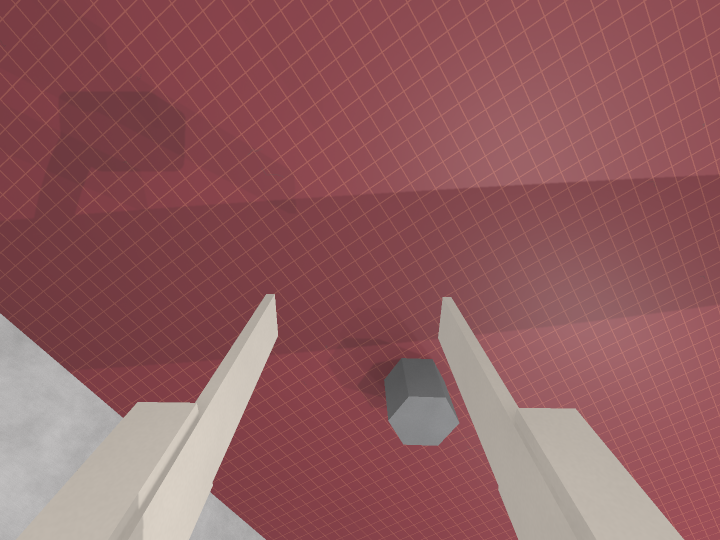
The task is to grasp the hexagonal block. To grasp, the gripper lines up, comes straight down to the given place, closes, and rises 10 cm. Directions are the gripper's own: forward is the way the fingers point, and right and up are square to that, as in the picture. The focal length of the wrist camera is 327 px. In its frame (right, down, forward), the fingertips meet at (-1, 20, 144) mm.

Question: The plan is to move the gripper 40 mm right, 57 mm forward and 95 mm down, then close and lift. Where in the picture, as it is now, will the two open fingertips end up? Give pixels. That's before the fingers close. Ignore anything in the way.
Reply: (362, 396) and (464, 398)

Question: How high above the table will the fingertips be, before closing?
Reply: 12 mm

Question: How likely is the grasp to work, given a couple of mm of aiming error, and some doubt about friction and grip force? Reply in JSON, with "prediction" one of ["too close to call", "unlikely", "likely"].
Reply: {"prediction": "likely"}

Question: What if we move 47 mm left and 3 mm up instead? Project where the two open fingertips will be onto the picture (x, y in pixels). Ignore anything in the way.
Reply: (169, 305) and (334, 308)

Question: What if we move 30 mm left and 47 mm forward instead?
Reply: (244, 275) and (370, 277)
